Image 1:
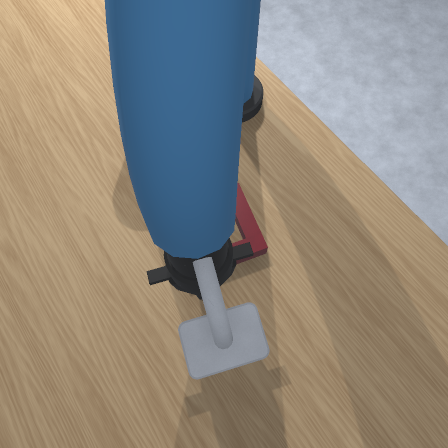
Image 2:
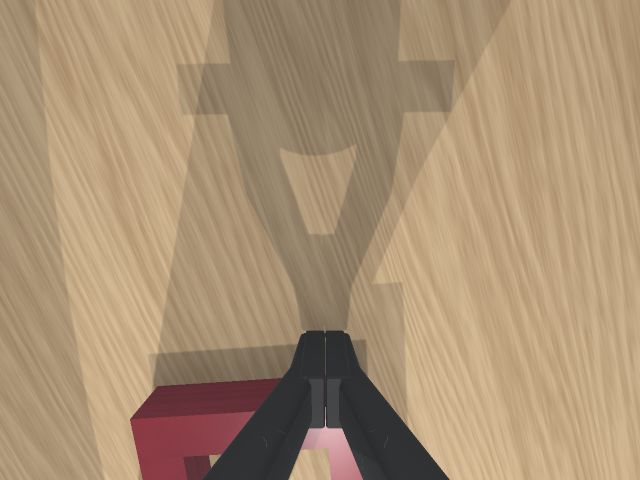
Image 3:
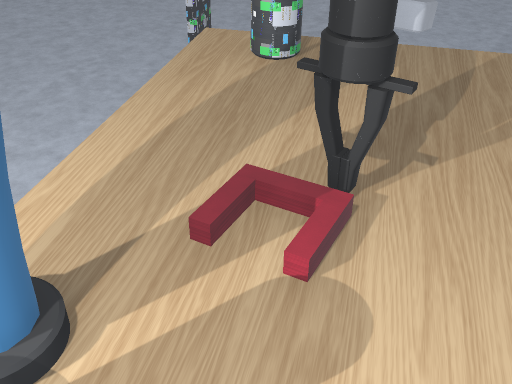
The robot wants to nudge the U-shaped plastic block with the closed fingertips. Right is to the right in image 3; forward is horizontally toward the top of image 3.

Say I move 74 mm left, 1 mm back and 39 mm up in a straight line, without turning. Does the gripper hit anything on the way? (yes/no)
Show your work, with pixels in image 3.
Path of the gripper's tip: (341, 185) to (258, 146)
Height above the table: 13 mm to 52 mm
Nothing is in the way.
Answer: no
